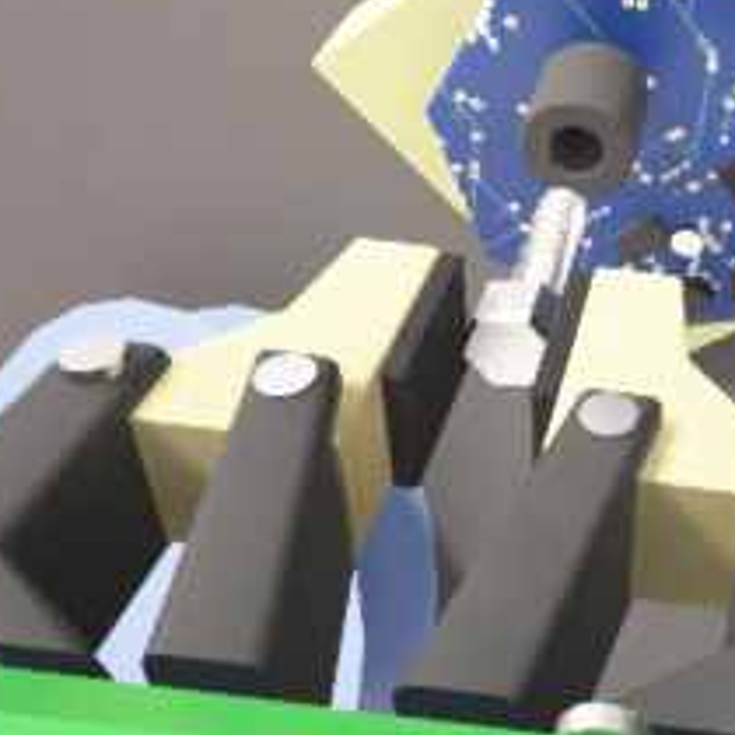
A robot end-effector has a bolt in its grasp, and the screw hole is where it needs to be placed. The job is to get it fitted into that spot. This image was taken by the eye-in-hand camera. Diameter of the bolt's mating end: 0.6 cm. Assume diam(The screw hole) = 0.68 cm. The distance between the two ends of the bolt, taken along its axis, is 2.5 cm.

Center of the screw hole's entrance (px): [576, 152]
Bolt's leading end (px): [563, 209]
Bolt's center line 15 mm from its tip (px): [534, 288]
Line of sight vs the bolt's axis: 37°
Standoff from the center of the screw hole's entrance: 5.8 mm
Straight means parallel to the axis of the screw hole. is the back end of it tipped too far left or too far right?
left
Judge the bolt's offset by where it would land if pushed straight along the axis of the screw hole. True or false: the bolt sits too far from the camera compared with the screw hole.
True
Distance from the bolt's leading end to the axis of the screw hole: 4.4 mm
